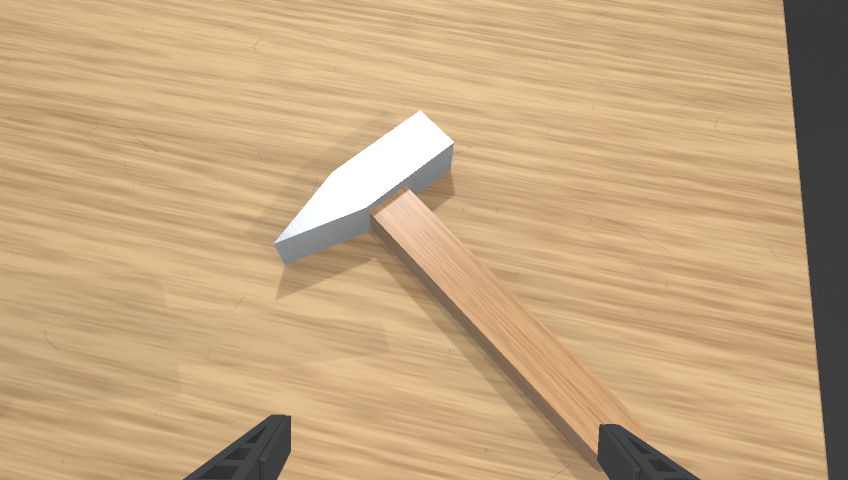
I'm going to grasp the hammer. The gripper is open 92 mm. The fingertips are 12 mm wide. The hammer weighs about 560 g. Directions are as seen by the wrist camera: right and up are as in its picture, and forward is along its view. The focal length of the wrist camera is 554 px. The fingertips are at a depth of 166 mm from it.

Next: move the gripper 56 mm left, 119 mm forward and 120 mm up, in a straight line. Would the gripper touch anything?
No

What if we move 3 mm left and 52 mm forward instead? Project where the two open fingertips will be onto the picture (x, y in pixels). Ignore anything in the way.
(316, 386) and (549, 393)

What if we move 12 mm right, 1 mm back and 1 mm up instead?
(330, 429) and (638, 438)

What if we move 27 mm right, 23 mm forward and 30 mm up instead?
(386, 320) and (655, 329)

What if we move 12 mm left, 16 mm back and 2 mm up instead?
(234, 444) and (572, 453)
